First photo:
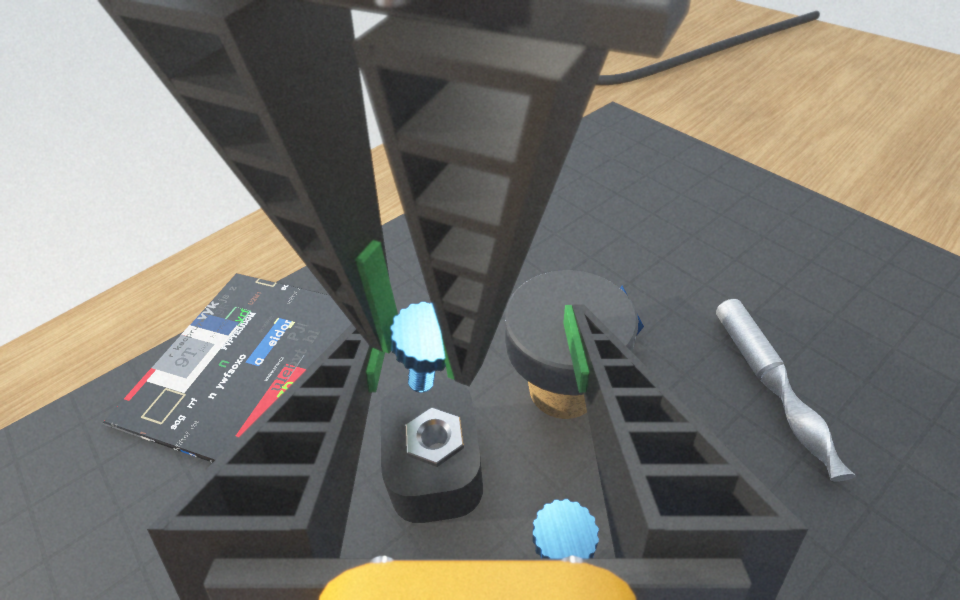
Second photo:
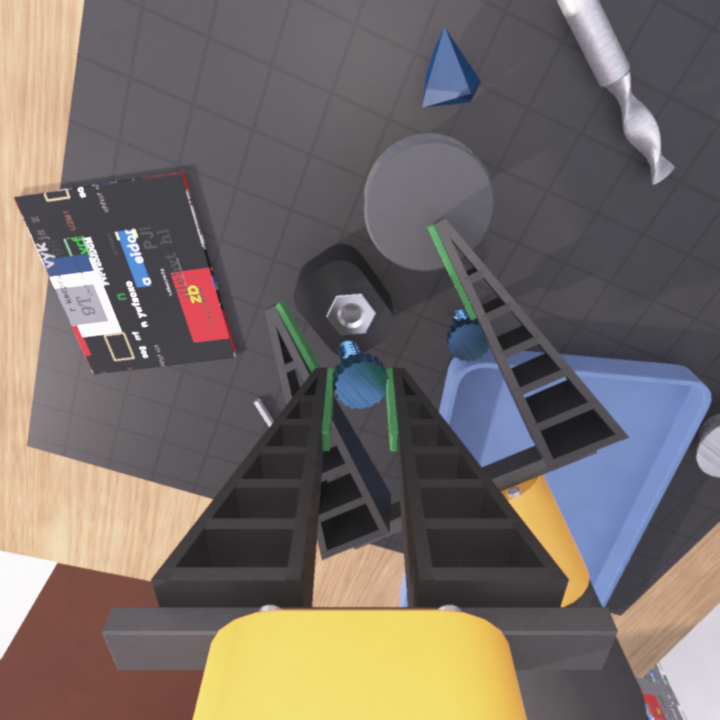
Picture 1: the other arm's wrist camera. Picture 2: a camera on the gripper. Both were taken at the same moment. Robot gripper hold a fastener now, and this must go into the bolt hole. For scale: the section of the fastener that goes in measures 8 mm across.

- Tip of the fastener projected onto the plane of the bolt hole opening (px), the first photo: (431, 432)

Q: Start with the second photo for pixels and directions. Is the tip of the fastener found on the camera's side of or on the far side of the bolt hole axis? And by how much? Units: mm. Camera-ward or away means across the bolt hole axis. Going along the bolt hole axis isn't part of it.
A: 0.1 mm to the far side
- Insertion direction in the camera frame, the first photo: [0.05, 0.69, 0.73]
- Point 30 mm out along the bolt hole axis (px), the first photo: (423, 383)

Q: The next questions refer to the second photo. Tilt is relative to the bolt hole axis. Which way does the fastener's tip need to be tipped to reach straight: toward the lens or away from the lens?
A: Toward the lens, by 2°.
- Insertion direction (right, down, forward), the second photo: [0.00, -0.50, 0.86]
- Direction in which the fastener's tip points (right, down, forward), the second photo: [-0.21, -0.48, 0.85]

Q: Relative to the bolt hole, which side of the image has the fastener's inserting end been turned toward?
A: Left

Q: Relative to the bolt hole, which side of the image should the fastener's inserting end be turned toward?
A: Right
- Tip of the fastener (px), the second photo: (347, 349)
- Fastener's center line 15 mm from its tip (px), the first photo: (424, 354)
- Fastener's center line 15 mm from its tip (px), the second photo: (355, 368)
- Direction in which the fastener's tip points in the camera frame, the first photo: [-0.14, 0.62, 0.77]
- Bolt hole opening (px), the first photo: (433, 433)
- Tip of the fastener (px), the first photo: (420, 381)
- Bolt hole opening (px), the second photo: (351, 315)
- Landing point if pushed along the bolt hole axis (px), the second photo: (349, 315)

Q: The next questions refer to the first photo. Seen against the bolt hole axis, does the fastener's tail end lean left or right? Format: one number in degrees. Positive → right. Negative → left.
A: 10
